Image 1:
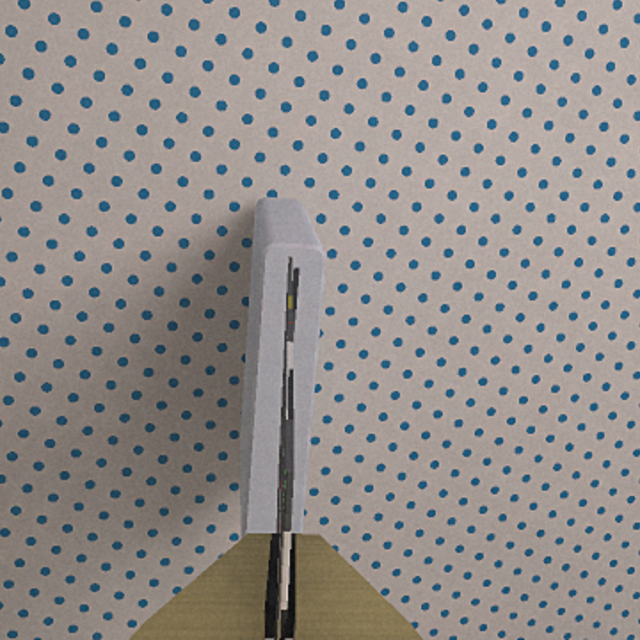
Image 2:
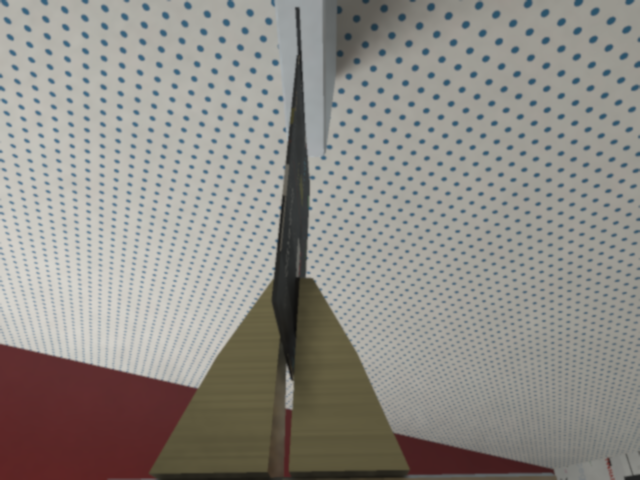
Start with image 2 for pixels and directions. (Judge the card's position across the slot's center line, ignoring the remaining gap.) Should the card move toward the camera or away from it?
toward

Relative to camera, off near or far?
Far

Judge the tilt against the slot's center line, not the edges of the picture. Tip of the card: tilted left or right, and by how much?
Left by 4°

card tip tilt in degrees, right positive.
-4

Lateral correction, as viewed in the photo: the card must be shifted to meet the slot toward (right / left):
Left

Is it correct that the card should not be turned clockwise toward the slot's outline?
No

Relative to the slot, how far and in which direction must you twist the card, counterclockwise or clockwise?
Twist it 2° clockwise.

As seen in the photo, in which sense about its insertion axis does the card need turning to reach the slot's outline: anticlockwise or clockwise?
clockwise
